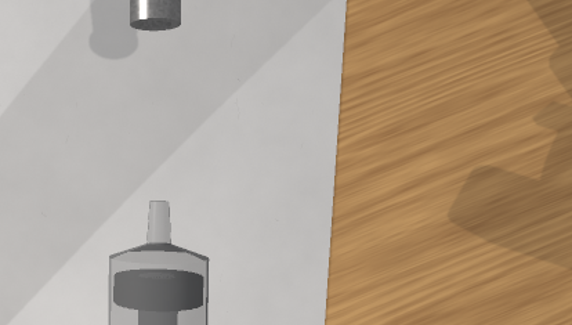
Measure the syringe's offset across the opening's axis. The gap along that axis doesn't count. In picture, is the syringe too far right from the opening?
Yes
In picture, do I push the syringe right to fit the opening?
No
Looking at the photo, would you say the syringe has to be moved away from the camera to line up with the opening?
No
